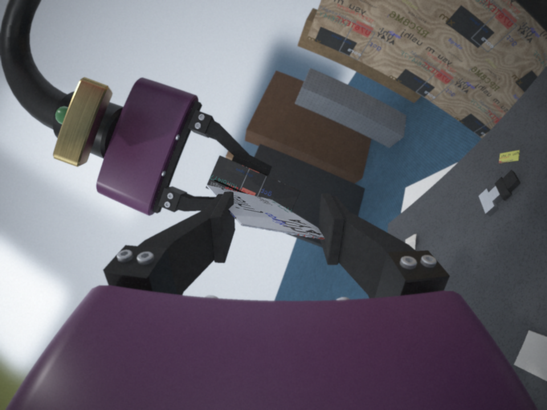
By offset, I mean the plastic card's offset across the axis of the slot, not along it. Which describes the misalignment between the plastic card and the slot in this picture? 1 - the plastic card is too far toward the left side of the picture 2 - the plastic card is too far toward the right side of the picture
1
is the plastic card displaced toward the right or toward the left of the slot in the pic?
toward the left
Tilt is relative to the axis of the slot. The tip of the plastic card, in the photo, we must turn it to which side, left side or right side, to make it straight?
right
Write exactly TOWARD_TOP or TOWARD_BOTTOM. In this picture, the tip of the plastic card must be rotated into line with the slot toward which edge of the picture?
TOWARD_BOTTOM
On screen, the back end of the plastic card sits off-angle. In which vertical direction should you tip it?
Up
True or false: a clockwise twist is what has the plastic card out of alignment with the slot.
False
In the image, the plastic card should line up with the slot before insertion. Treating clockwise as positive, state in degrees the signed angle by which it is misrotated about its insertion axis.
-8°
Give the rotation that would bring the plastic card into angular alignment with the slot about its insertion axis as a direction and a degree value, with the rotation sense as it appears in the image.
clockwise 8 deg
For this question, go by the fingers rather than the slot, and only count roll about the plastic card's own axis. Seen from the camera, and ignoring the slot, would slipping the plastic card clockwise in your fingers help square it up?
No
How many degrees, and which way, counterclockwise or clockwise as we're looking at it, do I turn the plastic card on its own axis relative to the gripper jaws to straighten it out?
17 degrees counterclockwise
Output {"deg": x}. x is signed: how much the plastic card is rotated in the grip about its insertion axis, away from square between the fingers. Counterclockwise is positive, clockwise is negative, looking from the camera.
{"deg": -17}
